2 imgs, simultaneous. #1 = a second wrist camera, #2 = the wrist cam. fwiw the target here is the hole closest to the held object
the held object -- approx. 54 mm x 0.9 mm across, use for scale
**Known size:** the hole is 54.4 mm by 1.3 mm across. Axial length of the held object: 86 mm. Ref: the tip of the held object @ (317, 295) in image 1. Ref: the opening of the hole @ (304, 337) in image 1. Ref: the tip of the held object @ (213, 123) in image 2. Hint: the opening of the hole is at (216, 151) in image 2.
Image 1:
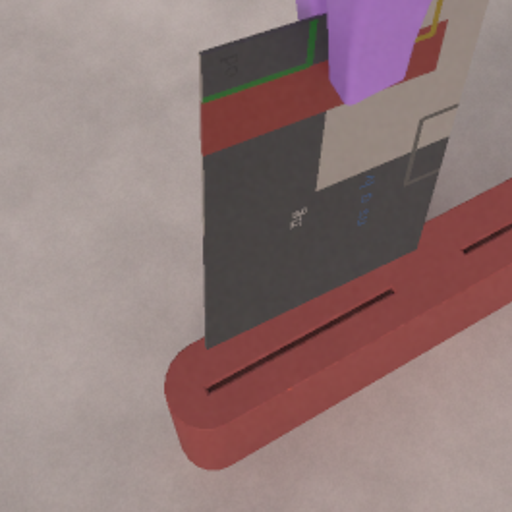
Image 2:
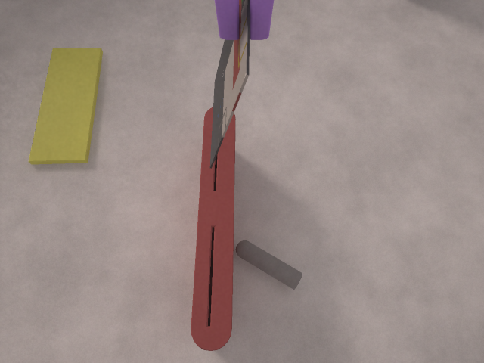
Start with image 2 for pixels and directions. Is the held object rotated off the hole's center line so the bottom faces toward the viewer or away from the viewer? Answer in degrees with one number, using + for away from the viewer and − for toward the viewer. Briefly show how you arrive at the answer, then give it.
Bottom at (213, 123)
50 mm back along its center line: (228, 69)
If it were straight, that would be at (210, 57)
The difference has a component of 10.6 px toward the viewer
At about 1.86 px/mm, that's 10.6 / 1.86 = 5.7 mm
Its upper end leans asin(5.7 / 50) = 7° that way, so its bottom points away from the viewer
So: 7
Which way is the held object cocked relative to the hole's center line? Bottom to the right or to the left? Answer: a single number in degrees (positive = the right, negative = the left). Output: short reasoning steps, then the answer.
Bottom at (213, 123)
50 mm back along its center line: (228, 69)
If it were straight, that would be at (210, 57)
The difference has a component of 17.7 px to the right
At about 2.39 px/mm, that's 17.7 / 2.39 = 7.4 mm
Its upper end leans asin(7.4 / 50) = 9° that way, so its bottom points to the left
So: -9
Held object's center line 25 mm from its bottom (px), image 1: (327, 231)
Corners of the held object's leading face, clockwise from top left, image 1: (211, 343), (409, 249), (411, 252), (213, 347)
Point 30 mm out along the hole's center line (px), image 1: (311, 297)
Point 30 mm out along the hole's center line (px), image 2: (215, 127)
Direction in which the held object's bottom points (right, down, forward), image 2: [-0.22, 0.29, 0.93]
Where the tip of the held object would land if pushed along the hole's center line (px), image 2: (214, 152)
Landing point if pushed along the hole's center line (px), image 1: (308, 342)
